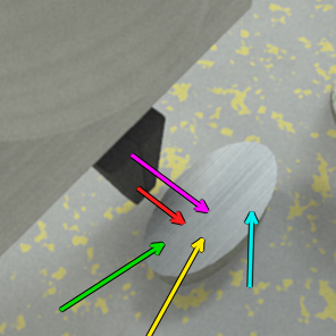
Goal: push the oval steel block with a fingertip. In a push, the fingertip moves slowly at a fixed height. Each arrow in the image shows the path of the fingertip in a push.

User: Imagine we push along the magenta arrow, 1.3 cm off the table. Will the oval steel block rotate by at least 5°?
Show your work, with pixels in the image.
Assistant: The push goes from (132, 155) to (206, 210).
In the image, it goes mostly right.
The center of mass is at (213, 214).
The push's line passes through the center of mass.
Pushing right, through the center of mass, slides it with almost no turn.
Answer: No
